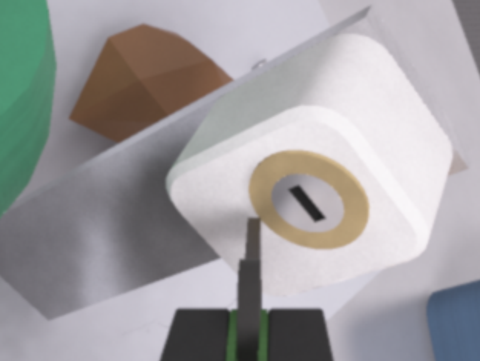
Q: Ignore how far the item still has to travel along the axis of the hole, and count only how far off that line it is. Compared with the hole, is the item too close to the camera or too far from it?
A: Too far
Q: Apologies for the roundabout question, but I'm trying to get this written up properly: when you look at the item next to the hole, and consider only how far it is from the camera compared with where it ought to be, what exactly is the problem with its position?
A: It's too far from the camera
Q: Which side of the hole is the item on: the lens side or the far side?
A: the far side
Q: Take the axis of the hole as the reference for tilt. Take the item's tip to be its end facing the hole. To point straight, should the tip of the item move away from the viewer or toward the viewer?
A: toward
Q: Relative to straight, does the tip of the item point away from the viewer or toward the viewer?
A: away
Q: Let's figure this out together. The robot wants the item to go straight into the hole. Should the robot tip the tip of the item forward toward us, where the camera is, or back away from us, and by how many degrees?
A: Forward toward us, 21.1 degrees.
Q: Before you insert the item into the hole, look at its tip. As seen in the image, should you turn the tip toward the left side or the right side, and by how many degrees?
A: The right side, 12.1 degrees
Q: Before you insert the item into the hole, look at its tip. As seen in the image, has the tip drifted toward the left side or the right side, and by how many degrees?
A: The left side, 12.1 degrees
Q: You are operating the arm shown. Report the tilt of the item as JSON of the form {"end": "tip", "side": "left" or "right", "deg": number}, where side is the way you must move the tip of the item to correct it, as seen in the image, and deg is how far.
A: {"end": "tip", "side": "right", "deg": 12.1}
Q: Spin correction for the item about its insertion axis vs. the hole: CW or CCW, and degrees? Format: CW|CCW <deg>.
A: CCW 36.4
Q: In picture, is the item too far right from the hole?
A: No
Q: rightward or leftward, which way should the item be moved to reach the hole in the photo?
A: rightward
